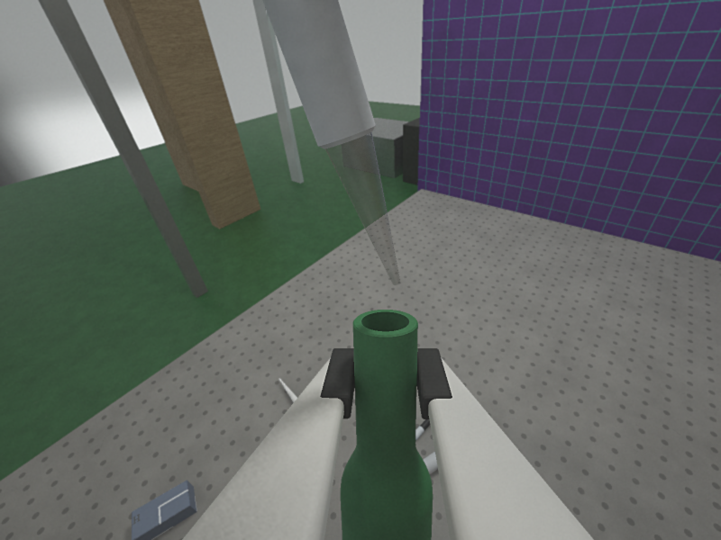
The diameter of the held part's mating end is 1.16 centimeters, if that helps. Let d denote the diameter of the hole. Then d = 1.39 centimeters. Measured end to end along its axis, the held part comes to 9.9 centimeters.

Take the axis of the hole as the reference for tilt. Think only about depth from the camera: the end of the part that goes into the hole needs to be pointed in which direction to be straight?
Toward the camera
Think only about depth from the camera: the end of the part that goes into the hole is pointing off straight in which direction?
Away from the camera
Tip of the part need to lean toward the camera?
Yes
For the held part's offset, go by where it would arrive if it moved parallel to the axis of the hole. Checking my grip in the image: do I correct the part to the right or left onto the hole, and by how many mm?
Left, 3 mm
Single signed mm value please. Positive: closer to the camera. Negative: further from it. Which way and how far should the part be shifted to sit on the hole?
2
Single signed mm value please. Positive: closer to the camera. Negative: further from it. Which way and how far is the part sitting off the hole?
-2
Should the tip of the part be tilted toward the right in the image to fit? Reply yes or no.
no
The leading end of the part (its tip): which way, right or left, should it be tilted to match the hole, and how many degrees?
Left, 17°
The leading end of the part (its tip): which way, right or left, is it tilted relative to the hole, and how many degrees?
Right, 17°
